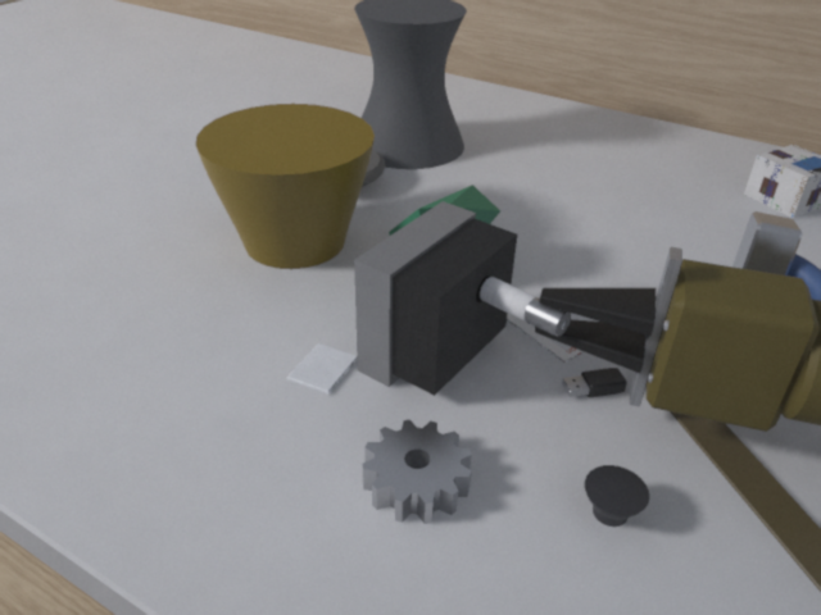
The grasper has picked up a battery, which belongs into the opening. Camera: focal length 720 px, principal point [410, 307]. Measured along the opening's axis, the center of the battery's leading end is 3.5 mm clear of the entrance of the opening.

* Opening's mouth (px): [483, 289]
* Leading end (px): [487, 288]
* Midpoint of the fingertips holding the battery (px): [538, 310]
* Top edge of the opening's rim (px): [489, 275]
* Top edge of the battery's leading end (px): [493, 277]
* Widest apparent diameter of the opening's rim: 30 px
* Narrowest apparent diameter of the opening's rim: 12 px
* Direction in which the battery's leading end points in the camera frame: [-0.73, -0.39, 0.57]
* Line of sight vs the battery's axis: 60°
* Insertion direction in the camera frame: [-0.81, -0.36, 0.46]
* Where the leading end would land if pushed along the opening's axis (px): [482, 286]
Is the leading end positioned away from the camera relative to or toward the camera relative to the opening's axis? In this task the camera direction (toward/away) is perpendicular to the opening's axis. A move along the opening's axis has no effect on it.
Toward
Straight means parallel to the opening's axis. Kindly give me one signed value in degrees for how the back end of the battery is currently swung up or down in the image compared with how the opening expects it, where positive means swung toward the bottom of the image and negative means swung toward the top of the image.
+3°
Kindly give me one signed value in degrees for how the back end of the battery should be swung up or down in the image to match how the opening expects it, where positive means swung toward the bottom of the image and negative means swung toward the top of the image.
-3°
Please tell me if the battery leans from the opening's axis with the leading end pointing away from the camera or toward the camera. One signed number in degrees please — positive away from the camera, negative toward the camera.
+7
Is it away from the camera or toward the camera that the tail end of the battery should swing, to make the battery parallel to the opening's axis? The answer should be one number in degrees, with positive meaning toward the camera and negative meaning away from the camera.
-7
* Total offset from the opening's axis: 3.5 mm
